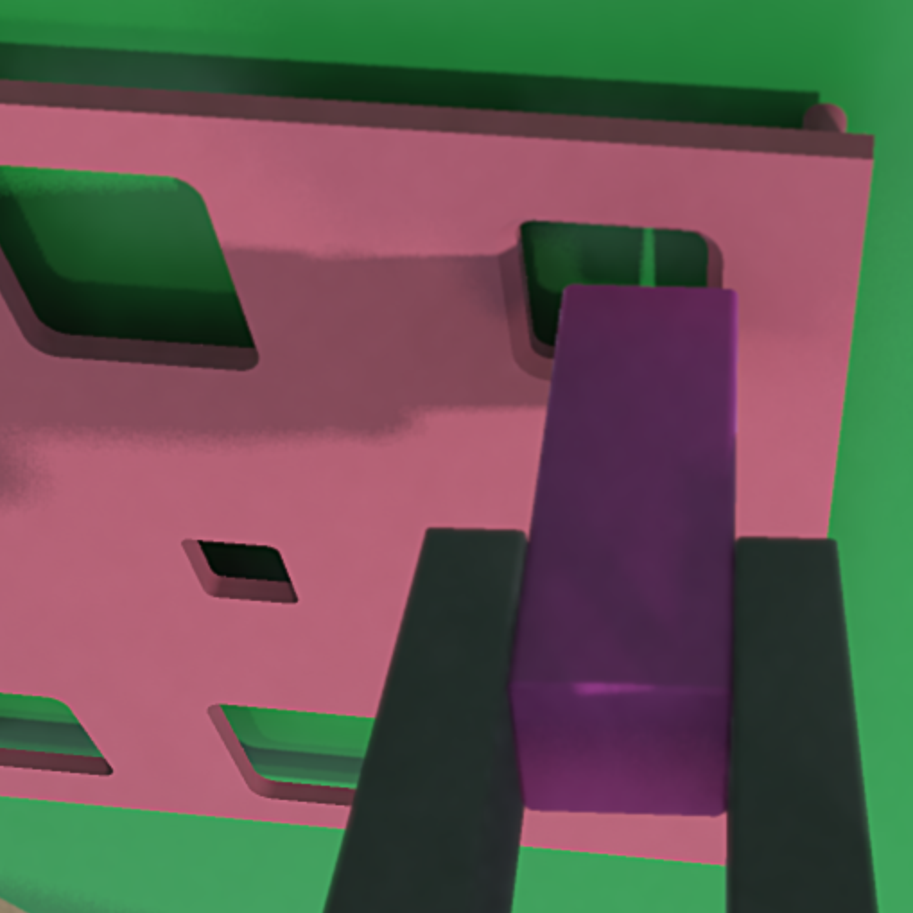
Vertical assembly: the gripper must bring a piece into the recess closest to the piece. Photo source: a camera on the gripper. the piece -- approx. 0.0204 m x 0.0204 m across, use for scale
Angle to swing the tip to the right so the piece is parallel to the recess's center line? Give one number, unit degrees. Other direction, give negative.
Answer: 3
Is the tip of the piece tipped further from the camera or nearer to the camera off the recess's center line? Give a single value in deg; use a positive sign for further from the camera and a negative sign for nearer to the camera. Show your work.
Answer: If it were straight, the piece would be seen about 46° from end-on
It's seen about 38° from end-on
Its rear end leans 46 - 38 = 8° nearer to the camera, so its tip points further from the camera
=> 8
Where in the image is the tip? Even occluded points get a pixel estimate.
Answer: (651, 354)
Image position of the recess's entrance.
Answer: (612, 309)
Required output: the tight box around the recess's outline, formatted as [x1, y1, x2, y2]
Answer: [510, 230, 706, 381]
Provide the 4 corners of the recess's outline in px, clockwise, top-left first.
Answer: (510, 230), (706, 243), (705, 381), (529, 368)
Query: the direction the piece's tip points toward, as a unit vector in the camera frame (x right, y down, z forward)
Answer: [0.03, -0.76, 0.65]
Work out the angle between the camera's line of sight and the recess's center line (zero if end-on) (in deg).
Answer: 45
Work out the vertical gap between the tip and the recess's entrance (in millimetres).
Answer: 6.2
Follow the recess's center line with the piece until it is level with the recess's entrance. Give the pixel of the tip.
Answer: (657, 318)
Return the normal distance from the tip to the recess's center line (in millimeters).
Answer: 5.6
